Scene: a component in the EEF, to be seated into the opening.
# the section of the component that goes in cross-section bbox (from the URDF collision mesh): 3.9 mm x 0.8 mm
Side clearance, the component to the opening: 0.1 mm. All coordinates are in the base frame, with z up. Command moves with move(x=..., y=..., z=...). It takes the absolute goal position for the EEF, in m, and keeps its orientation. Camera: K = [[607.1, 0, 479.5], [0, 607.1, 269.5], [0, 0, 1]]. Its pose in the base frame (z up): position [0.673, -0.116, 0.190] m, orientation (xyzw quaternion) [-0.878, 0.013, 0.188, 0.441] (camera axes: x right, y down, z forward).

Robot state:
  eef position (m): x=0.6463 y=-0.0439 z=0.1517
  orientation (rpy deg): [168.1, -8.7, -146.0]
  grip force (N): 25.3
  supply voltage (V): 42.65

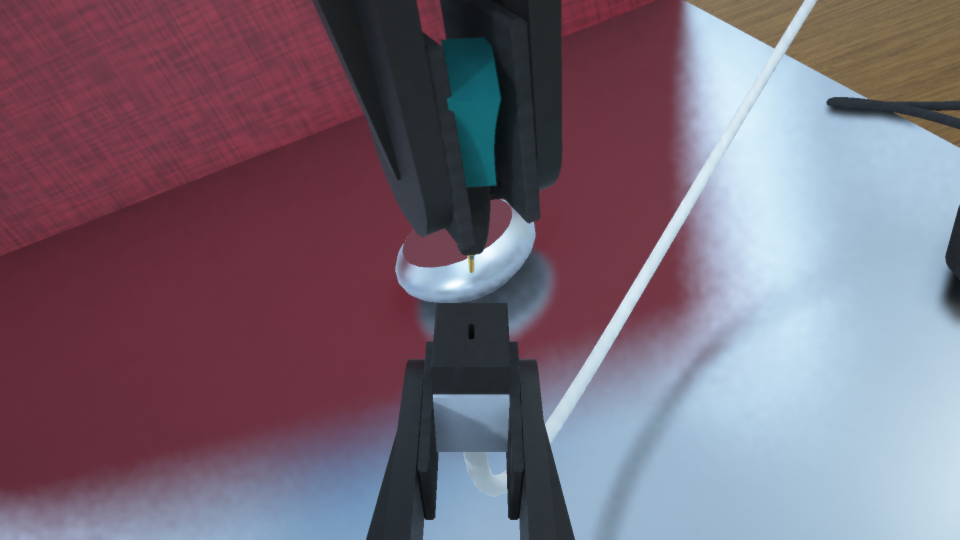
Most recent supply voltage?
42.65 V
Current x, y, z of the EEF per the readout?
x=0.6463 y=-0.0439 z=0.1517
